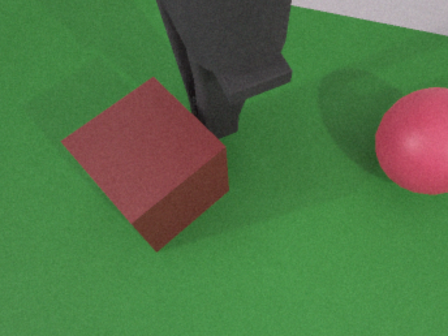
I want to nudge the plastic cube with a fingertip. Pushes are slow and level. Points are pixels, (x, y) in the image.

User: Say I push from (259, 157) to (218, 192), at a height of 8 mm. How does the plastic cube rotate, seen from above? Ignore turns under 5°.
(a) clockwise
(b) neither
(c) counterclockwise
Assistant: a
